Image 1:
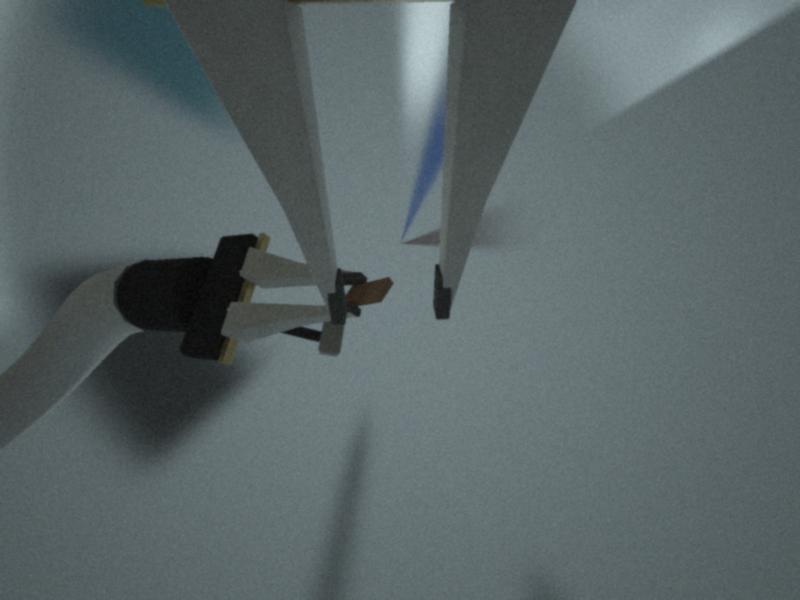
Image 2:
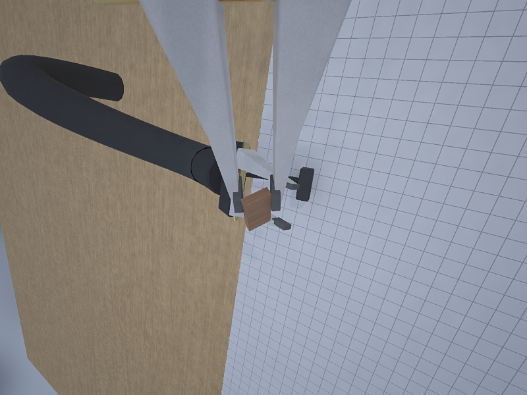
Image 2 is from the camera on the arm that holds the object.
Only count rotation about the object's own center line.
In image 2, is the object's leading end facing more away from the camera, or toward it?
away

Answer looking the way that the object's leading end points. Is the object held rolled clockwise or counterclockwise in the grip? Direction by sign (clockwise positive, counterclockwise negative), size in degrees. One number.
-26

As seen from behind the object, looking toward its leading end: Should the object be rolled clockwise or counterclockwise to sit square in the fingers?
clockwise

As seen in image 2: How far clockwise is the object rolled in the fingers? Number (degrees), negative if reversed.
-26
